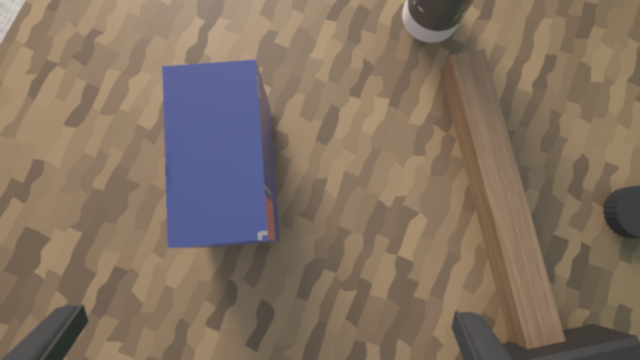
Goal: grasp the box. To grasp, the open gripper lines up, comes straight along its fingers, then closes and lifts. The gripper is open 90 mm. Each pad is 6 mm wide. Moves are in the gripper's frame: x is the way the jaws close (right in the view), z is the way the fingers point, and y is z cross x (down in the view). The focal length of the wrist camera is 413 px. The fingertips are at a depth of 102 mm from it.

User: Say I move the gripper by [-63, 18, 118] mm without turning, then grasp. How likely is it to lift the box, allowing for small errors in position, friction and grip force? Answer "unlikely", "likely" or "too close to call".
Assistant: unlikely
